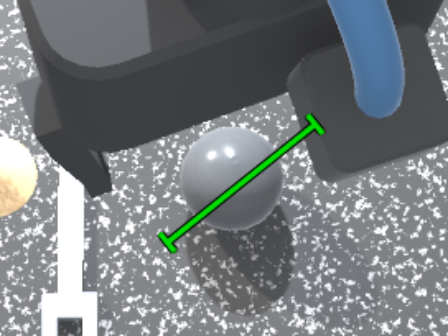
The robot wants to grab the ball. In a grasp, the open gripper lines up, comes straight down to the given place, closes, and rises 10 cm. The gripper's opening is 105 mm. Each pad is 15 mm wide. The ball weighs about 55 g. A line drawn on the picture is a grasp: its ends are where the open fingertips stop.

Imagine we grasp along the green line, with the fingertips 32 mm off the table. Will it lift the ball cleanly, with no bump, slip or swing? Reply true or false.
true
